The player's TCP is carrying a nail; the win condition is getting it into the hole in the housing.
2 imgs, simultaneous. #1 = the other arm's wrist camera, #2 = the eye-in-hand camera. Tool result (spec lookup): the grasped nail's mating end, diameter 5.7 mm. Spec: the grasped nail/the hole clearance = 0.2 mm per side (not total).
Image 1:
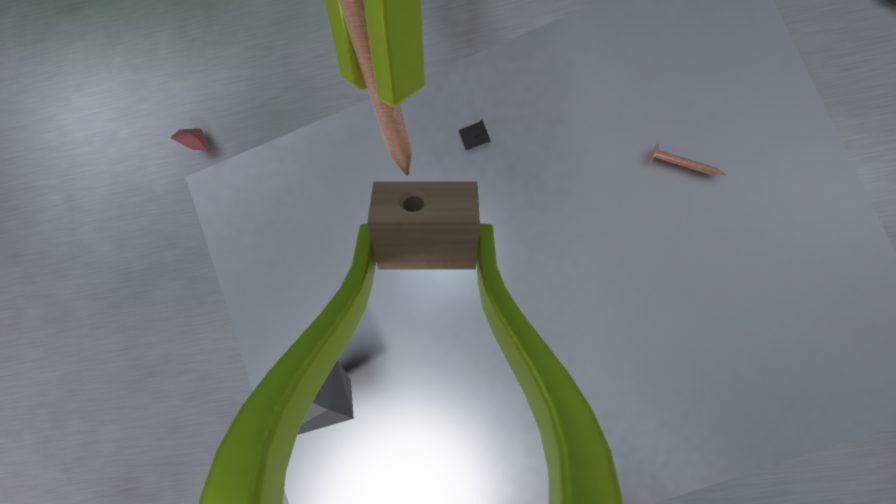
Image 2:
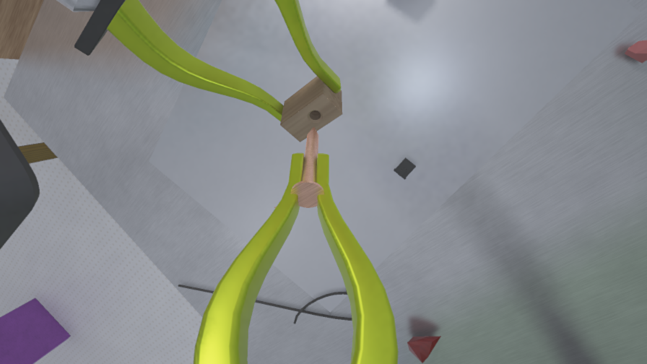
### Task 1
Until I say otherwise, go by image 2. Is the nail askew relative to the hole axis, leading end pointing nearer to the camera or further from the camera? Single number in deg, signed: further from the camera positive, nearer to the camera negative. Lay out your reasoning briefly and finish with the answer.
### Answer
If it were straight, the nail would be seen about 39° from end-on
It's seen about 29° from end-on
Its back end leans 39 - 29 = 10° nearer to the camera, so its leading end points further from the camera
Final answer: +10

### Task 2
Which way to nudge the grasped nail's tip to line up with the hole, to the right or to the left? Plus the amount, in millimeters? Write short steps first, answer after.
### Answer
Leading end at (313, 127), hole at (315, 116)
Gap along the axis ≈ 11.0 mm
Pushed straight in, it lands at (314, 114)
Its miss has a component of 0.5 px to the left
Scale that way ≈ 1.92 px/mm
Offset = 0.5 / 1.92 = 0.3 mm
Final answer: 0.3 mm right

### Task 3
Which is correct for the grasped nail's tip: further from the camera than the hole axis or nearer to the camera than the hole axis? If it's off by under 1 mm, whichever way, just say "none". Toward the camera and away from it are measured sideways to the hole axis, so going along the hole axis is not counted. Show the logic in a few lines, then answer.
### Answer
Image 2: leading end at (313, 127), hole at (315, 116)
Image 1: leading end at (407, 174), hole at (413, 201)
Let g be the gap along the axis, d the offset away from image 2's camera, and s the offset to the right in image 2
s ≈ -0.3 mm
In image 2 it looks 5.5 mm out along the axis: 0.59 g + 0.8 d = 5.5
In image 1 it looks -0.8 mm across the axis (right is positive): 0.78 d - 0.63 s = -0.8
Solving: g = 11.0 mm, d = -1.3 mm
Final answer: nearer

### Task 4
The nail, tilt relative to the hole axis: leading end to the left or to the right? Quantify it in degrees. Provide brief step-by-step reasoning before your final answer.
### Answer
Leading end at (313, 127)
50 mm back along its center line: (307, 193)
If it were straight, that would be at (308, 208)
The difference has a component of 1.8 px to the left
At about 2.63 px/mm, that's 1.8 / 2.63 = 0.7 mm
Its back end leans asin(0.7 / 50) = 1° that way, so its leading end points to the right
Final answer: 1 degree right

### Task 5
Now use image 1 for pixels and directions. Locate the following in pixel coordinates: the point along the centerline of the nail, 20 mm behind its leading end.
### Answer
(389, 114)

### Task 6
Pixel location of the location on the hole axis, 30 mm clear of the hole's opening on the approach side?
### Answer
(404, 107)

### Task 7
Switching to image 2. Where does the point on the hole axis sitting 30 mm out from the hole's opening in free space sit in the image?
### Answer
(312, 156)

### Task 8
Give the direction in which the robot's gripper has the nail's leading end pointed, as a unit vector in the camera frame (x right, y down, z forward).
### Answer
[0.02, -0.63, 0.78]

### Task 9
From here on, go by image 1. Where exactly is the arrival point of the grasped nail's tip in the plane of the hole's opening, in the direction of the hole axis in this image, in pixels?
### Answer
(410, 204)
